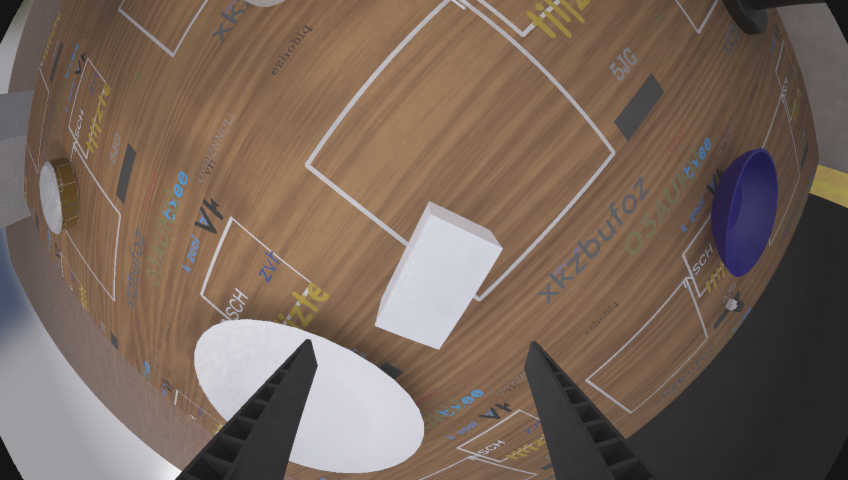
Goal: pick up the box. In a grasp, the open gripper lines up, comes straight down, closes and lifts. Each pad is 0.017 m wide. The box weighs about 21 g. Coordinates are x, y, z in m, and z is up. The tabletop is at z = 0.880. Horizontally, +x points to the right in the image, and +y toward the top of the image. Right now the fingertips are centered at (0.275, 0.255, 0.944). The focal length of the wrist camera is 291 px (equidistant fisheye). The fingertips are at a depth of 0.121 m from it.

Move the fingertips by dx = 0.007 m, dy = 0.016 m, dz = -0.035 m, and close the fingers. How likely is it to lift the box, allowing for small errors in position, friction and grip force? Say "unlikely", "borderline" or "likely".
borderline

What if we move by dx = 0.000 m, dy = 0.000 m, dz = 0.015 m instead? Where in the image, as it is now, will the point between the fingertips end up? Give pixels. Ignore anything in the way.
(420, 384)

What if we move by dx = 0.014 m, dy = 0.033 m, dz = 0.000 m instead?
(456, 296)

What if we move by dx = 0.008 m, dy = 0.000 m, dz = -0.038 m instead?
(436, 311)

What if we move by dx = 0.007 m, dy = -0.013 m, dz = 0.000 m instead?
(435, 378)

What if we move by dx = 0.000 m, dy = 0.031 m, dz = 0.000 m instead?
(420, 300)

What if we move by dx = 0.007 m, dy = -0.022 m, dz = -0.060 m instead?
(431, 321)

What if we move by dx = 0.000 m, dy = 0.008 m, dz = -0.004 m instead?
(420, 341)
